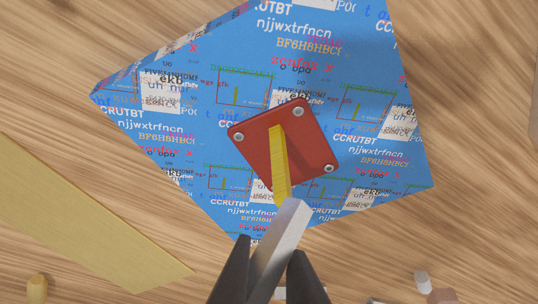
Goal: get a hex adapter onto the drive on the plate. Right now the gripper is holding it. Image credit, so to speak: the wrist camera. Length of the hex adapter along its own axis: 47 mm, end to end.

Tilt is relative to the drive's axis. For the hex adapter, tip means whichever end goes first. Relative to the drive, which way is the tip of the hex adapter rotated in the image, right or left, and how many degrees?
Right, 29 degrees

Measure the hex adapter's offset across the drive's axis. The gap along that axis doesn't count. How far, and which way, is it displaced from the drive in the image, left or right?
5.5 mm right

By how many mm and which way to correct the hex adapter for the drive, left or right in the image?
5.5 mm left
